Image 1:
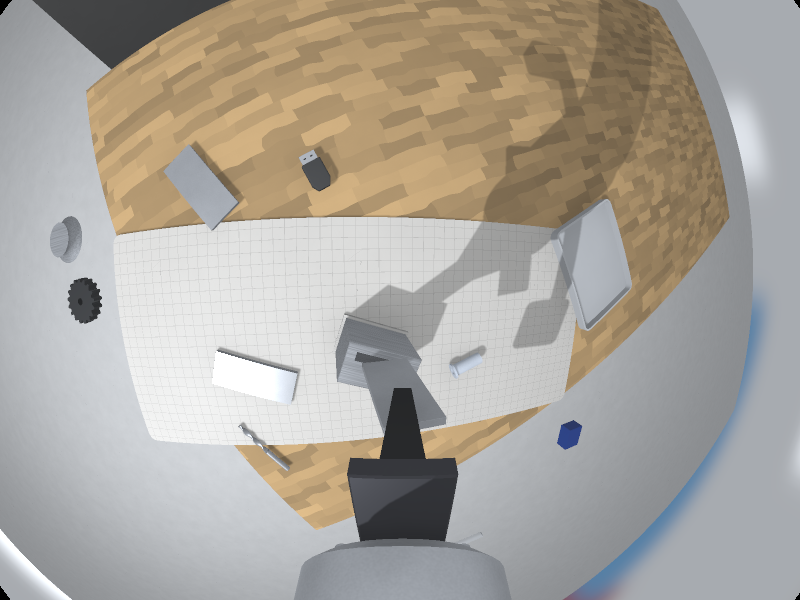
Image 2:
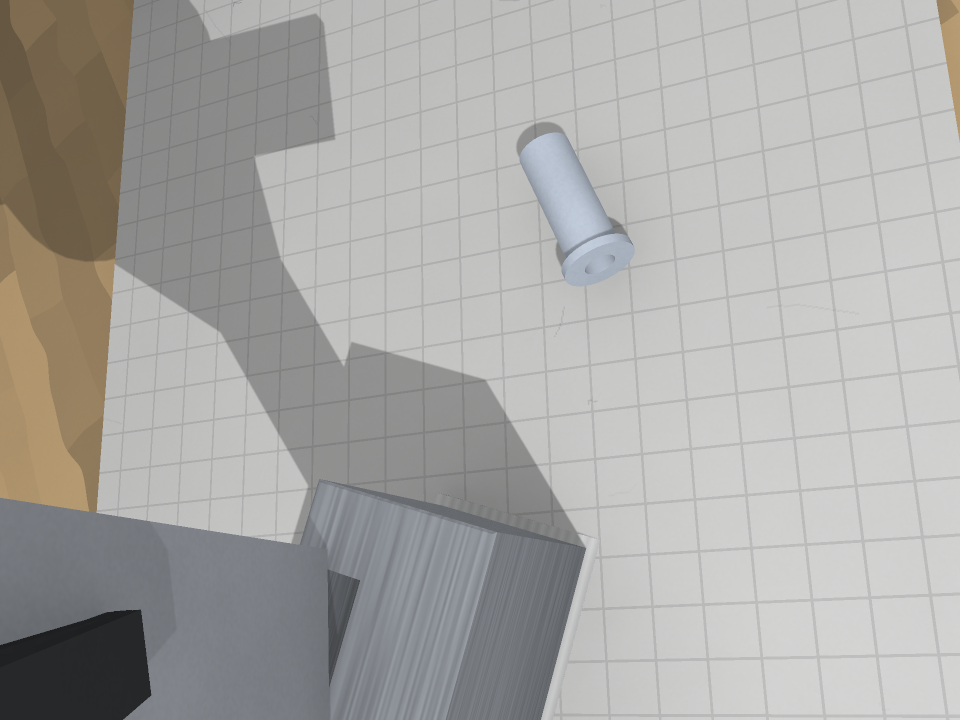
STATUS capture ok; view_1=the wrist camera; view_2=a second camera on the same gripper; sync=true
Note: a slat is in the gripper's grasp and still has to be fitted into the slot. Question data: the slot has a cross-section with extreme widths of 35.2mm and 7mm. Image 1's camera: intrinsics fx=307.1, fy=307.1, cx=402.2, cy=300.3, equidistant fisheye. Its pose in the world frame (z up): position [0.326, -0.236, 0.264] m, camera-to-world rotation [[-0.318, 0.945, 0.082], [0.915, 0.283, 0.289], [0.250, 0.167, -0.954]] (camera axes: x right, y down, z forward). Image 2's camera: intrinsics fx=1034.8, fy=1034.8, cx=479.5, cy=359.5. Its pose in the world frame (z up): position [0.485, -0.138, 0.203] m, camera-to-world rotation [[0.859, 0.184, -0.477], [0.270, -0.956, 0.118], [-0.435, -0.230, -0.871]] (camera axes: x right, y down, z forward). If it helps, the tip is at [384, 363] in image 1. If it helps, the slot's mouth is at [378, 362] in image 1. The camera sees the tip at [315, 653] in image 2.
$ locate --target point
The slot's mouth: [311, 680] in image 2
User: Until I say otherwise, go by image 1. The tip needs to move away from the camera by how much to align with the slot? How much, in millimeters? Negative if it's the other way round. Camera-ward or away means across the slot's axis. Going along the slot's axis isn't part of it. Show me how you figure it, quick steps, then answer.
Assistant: Image 1: tip at [384, 363], slot at [378, 362]
Image 2: tip at [315, 653], slot at [311, 680]
Let g be the gap along the axis, d the offset away from image 1's camera, and s the offset to the right in image 1
s ≈ 3.6 mm
In image 1 it looks 2.5 mm out along the axis: 0.46 g + 0.89 d - 0.02 s = 2.5
In image 2 it looks -1.1 mm out along the axis: 0.5 g - 0.85 d + 0.17 s = -1.1
Solving: g = 0.8 mm, d = 2.5 mm
Answer: -2.5
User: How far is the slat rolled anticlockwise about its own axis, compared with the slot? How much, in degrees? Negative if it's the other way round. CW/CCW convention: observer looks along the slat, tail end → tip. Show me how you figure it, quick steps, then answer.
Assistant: Across its tip, its midline runs from [362, 366] to [406, 361]
Matched to the slot, that would run from [363, 358] to [405, 368]
So it's rolled about 21° anticlockwise
Answer: 21
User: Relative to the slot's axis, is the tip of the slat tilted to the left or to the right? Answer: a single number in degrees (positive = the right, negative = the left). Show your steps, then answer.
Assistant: Tip at [384, 363]
30 mm back along its center line: [394, 383]
If it were straight, that would be at [392, 384]
The difference has a component of 1.9 px to the right
At about 1.56 px/mm, that's 1.9 / 1.56 = 1.2 mm
Its tail end leans asin(1.2 / 30) = 2° that way, so its tip points to the left
Answer: -2
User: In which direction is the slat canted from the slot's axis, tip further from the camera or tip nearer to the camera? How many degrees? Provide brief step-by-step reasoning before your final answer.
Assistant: Tip at [384, 363]
30 mm back along its center line: [394, 383]
If it were straight, that would be at [392, 384]
The difference has a component of 0.5 px nearer to the camera
At about 1.31 px/mm, that's 0.5 / 1.31 = 0.4 mm
Its tail end leans asin(0.4 / 30) = 1° that way, so its tip points further from the camera
Answer: 1 degree further
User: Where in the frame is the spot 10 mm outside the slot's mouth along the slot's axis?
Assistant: [380, 368]
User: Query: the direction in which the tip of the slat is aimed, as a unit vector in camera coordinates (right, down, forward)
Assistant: [-0.25, -0.23, 0.94]
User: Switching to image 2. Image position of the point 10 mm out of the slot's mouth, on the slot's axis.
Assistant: [278, 685]
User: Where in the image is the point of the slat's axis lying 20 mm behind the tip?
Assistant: [244, 655]
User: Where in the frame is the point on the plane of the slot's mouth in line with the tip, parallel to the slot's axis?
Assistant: [318, 653]
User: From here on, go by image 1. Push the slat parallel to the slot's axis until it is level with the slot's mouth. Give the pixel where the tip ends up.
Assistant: [384, 363]
